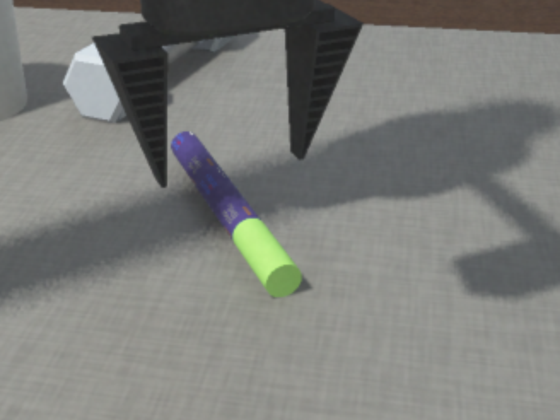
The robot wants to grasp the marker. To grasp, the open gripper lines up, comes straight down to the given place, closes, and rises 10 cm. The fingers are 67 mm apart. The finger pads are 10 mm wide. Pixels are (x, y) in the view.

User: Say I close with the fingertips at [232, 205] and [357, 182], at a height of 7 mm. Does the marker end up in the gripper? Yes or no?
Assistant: No
